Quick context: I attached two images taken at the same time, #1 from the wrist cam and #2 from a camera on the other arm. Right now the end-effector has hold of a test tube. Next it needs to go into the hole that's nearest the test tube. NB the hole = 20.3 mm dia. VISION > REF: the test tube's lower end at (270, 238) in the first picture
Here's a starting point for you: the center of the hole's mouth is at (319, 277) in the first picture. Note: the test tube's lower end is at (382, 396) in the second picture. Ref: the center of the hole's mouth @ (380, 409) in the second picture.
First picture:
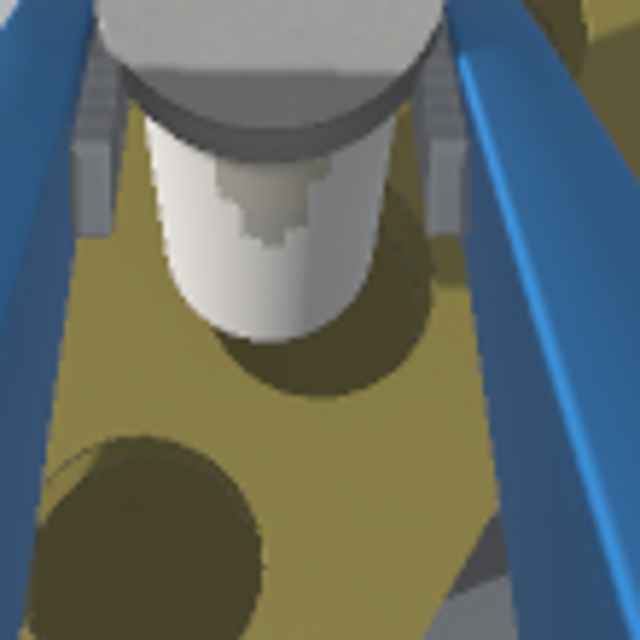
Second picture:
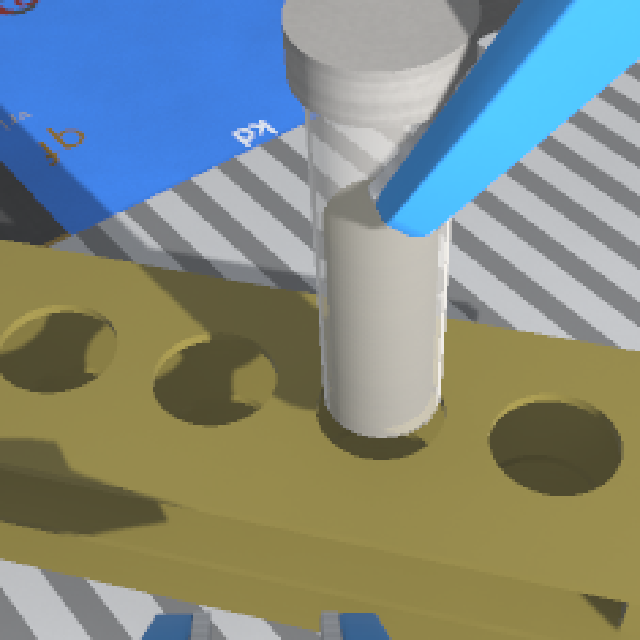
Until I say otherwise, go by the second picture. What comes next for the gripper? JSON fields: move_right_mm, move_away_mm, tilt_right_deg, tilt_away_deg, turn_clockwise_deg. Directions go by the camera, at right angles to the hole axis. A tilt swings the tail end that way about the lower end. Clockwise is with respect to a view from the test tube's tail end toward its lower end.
{"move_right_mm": -0.2, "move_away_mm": 4.7, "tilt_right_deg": 2, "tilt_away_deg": 2, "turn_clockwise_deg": 0}
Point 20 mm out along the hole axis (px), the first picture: (331, 226)
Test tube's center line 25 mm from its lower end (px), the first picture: (270, 149)
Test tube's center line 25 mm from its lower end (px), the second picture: (381, 274)
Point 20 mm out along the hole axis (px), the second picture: (384, 317)
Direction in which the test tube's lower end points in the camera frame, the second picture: [0.06, 0.56, 0.82]
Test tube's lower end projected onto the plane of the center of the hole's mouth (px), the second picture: (380, 432)
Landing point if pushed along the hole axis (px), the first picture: (267, 259)
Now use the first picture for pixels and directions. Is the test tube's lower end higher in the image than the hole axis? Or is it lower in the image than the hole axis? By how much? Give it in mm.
2 mm higher
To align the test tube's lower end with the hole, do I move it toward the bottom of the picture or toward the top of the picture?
Down
